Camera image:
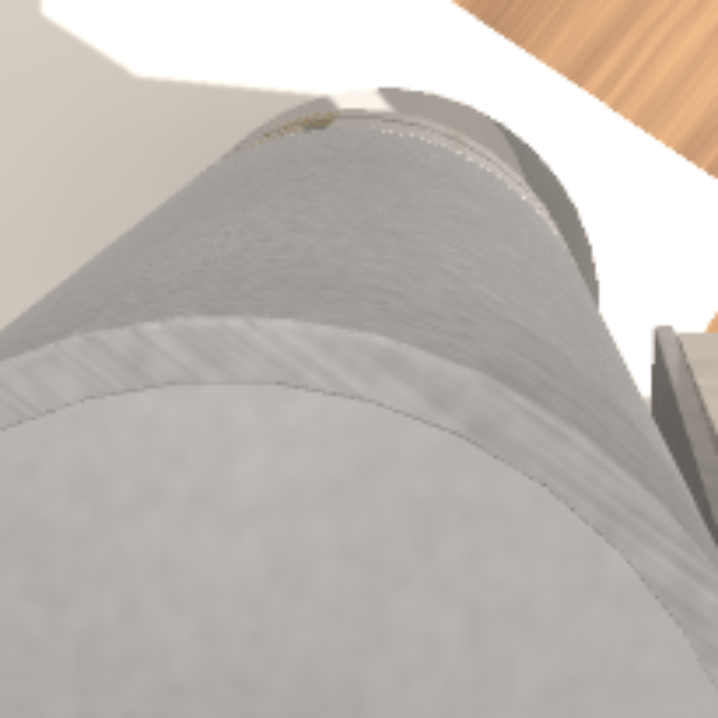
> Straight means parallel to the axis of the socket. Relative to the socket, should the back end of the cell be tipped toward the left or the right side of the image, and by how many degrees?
Toward the right side, 4 degrees
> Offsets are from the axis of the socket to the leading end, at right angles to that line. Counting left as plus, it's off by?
1.8 mm
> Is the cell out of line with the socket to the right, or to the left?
left
